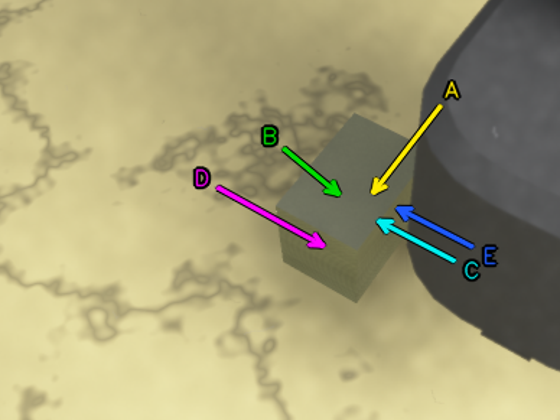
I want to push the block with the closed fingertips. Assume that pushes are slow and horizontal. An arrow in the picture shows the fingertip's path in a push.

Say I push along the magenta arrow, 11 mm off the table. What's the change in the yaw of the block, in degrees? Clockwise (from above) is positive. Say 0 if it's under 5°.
-27
